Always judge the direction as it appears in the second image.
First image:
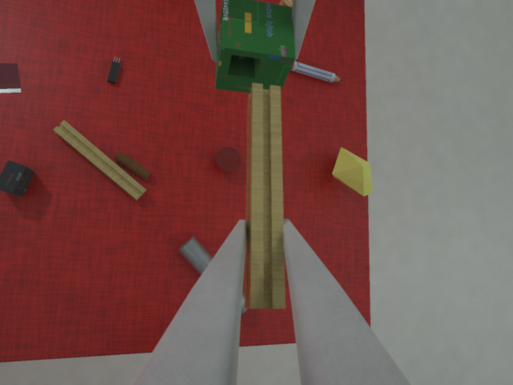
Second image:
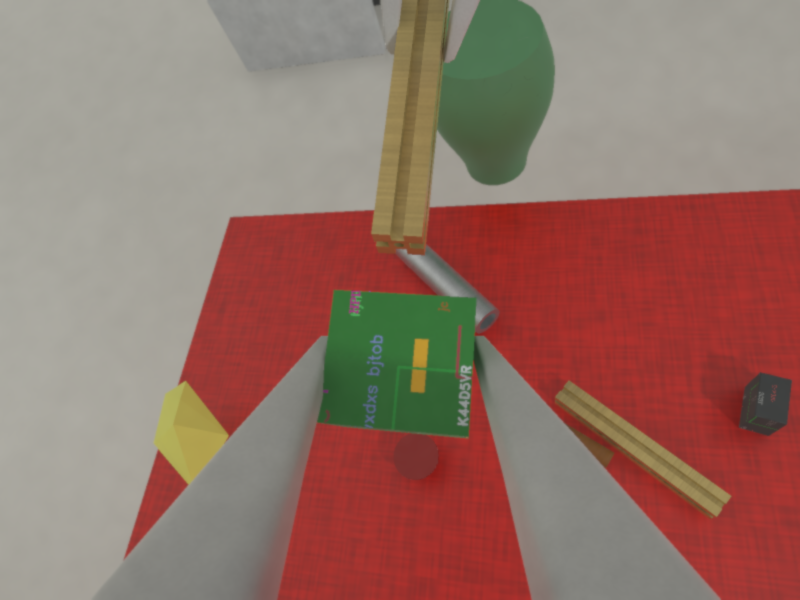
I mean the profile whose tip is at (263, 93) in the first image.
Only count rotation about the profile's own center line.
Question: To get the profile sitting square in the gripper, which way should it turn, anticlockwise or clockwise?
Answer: clockwise
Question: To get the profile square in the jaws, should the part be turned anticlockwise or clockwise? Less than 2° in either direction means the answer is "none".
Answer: clockwise
